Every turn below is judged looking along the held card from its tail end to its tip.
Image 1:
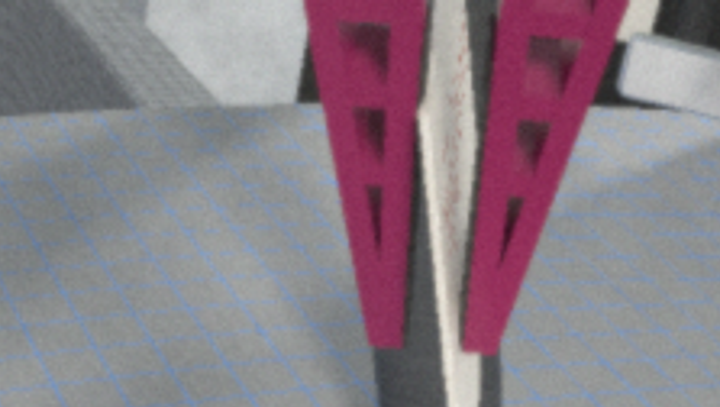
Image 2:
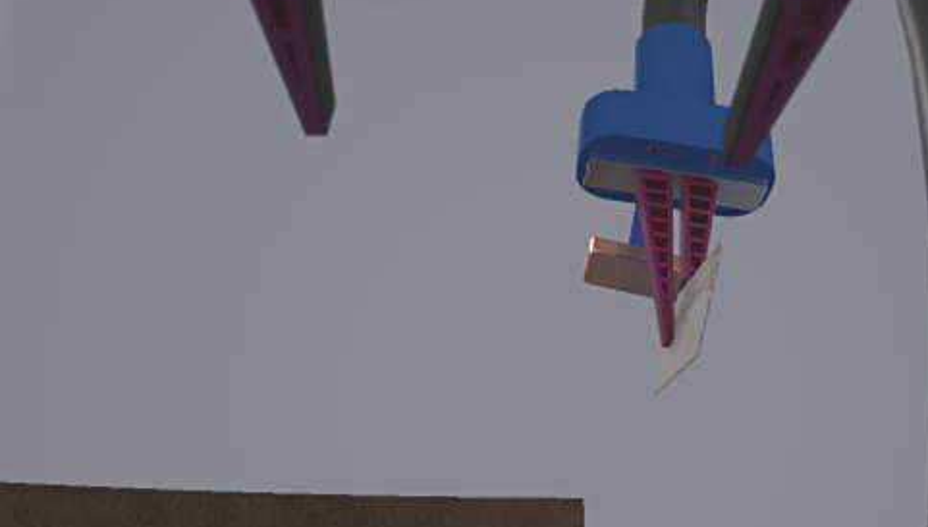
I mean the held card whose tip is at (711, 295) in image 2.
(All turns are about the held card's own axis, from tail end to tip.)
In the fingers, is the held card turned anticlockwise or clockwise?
Anticlockwise
